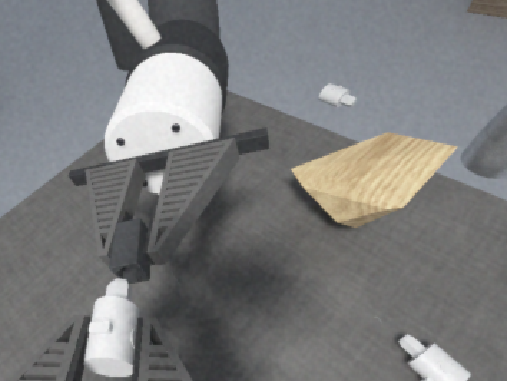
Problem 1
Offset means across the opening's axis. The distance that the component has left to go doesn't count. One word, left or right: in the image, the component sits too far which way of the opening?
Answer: left
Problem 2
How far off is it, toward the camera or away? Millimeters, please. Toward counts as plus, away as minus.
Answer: -7.5 mm
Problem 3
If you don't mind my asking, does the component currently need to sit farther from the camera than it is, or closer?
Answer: closer
